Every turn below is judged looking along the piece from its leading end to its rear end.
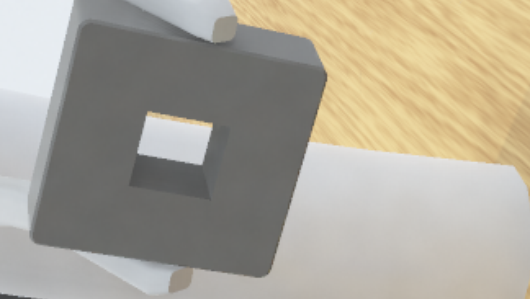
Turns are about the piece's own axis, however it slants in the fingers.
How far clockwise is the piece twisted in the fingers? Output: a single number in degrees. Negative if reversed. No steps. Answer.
5
